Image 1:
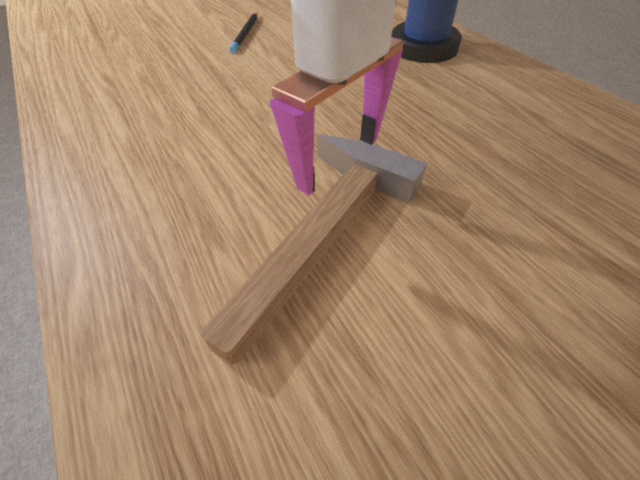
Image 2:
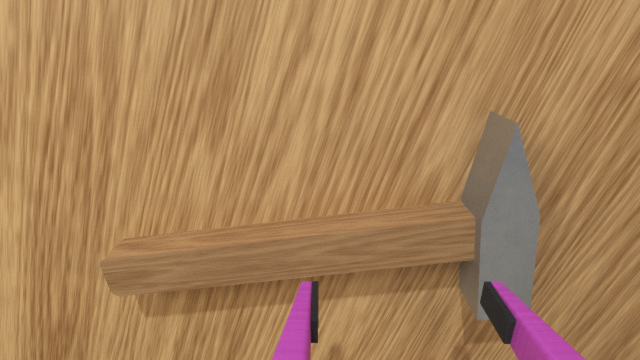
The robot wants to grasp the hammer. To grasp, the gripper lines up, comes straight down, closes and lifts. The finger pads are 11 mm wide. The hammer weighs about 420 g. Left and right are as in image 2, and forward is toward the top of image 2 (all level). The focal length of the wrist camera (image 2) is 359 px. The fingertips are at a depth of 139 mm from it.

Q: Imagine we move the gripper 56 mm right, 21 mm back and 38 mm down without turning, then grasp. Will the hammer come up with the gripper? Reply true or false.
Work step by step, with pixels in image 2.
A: Open fingertips: (430, 275) and (555, 276)
Their height above the table: 12 mm
Way in: clear.
The fingers overlap it by 13 mm from their tips.
Width at the pads: 25 mm
Once gripped, the pads press on it about 5° from head-on.
Weight: about 420 g
Center of mass: (472, 237), 27 mm horizontally from the middle of where it's gripped
The pads can hold that.
Answer: true

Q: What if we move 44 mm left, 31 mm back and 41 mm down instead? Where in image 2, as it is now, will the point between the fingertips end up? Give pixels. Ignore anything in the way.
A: (294, 287)

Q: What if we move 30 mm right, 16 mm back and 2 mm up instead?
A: (472, 328)
